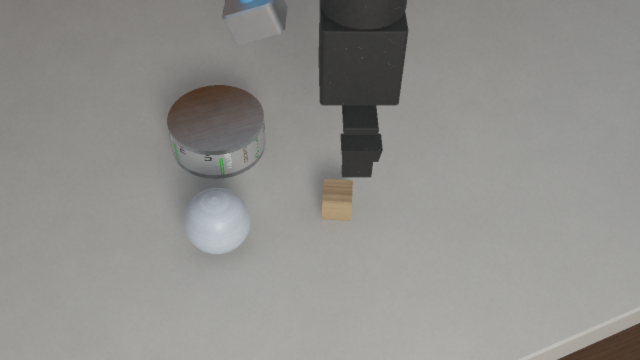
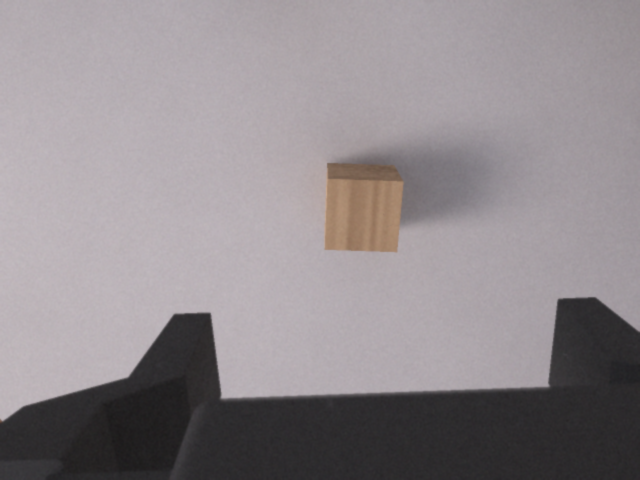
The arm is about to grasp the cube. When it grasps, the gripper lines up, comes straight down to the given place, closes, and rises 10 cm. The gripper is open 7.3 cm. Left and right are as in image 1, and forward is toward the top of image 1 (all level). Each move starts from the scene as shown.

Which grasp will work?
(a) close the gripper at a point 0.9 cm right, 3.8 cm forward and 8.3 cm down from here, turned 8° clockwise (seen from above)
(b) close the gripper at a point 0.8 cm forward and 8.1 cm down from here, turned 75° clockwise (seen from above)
(b)

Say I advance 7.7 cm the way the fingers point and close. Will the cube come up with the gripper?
Yes.

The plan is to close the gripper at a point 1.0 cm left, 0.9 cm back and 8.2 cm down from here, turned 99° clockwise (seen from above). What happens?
It's held firmly, and lifts cleanly.

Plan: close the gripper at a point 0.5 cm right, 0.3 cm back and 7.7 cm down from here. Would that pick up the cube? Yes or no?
Yes

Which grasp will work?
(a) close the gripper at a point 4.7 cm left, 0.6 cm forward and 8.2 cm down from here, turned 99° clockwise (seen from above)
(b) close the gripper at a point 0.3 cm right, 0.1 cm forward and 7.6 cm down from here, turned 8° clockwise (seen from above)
(b)

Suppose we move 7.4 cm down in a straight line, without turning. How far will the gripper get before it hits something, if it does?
All the way

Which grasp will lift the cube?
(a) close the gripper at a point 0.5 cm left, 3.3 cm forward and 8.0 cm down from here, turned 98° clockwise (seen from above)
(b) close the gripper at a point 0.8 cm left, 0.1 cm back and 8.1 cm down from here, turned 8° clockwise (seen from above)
(b)
